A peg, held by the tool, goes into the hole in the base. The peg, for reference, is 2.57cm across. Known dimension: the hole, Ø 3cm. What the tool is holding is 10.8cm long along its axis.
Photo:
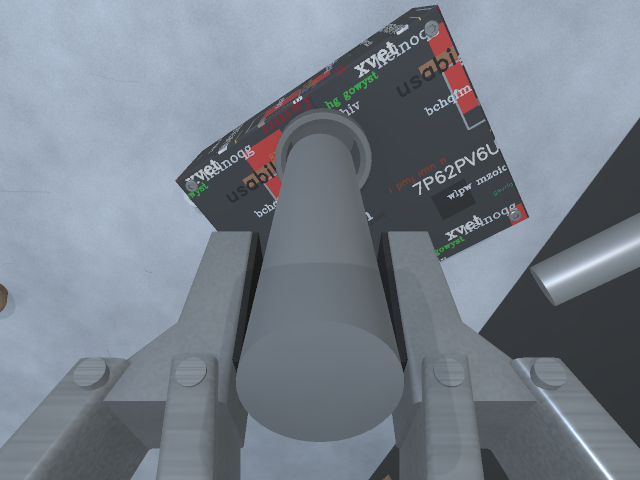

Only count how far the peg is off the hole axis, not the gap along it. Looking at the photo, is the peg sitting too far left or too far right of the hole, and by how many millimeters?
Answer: Too far left, 1.3 mm
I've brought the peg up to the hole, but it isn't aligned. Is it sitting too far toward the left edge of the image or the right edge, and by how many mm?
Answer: The left edge, 1.3 mm
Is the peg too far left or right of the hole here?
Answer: left
